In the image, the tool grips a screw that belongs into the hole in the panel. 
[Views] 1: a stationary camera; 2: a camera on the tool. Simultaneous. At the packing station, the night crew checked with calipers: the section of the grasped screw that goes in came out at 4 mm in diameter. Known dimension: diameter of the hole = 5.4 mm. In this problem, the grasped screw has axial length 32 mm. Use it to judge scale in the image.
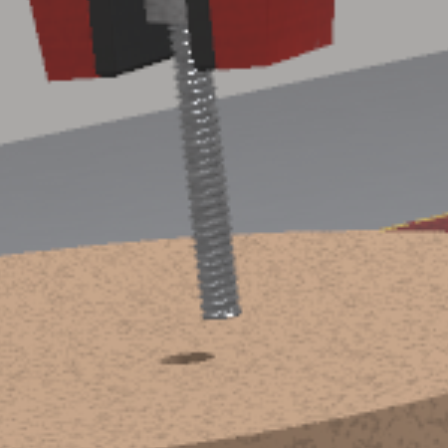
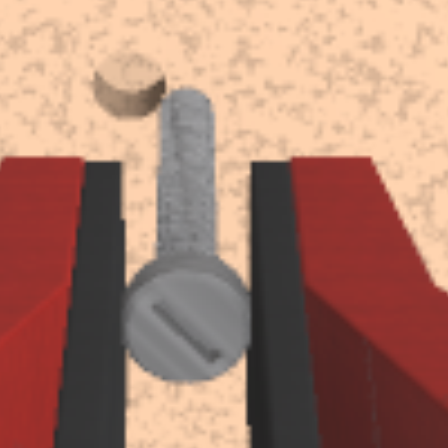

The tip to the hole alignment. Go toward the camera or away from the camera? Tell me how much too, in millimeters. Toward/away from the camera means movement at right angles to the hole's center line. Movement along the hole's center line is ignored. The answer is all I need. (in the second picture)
0.1 mm toward
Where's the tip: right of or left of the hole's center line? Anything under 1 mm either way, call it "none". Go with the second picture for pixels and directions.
right
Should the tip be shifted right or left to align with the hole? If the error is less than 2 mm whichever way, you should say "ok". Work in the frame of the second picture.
left
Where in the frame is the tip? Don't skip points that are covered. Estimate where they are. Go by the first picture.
[221, 316]
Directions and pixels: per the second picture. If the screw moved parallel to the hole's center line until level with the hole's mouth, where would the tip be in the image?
[186, 88]
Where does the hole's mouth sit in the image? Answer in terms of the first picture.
[186, 358]
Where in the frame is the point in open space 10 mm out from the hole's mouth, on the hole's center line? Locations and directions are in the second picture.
[125, 142]
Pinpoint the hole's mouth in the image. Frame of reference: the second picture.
[129, 85]
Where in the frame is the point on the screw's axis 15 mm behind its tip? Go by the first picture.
[204, 160]
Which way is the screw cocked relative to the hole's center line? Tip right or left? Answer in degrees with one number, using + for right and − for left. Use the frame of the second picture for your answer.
0
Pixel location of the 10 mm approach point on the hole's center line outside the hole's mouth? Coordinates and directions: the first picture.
[174, 256]
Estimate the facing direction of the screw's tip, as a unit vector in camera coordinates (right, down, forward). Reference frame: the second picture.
[0.00, -0.49, 0.87]
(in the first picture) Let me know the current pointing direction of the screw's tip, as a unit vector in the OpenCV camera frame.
[0.13, 0.98, 0.13]
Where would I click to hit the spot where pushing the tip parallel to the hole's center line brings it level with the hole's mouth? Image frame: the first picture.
[226, 358]
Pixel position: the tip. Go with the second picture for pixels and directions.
[186, 111]
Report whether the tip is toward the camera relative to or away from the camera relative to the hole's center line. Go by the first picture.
toward
